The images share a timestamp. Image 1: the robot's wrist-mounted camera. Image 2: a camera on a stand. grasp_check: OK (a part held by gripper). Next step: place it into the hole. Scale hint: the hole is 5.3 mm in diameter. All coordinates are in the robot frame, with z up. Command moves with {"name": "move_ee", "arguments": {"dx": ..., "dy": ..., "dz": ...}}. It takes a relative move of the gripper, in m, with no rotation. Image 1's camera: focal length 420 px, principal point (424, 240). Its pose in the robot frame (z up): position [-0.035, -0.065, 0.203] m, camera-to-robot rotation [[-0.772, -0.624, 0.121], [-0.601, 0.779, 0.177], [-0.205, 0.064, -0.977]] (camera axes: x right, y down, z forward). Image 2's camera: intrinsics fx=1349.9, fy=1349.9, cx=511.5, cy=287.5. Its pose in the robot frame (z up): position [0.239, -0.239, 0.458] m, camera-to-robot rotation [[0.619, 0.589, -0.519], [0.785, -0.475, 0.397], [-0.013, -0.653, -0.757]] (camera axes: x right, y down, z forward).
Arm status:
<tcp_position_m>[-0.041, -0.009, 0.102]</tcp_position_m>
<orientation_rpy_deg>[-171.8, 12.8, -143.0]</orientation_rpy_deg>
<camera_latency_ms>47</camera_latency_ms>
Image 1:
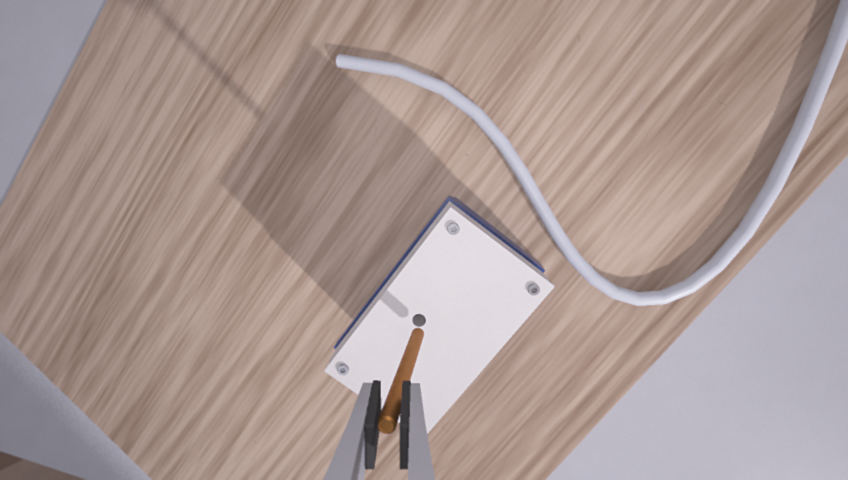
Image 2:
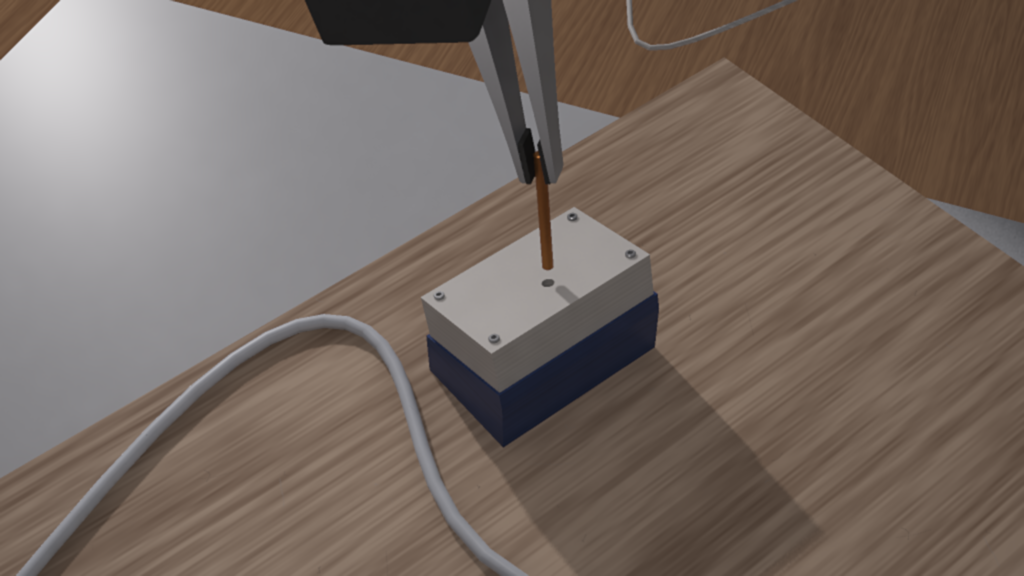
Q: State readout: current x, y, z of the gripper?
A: [-0.041, -0.009, 0.102]
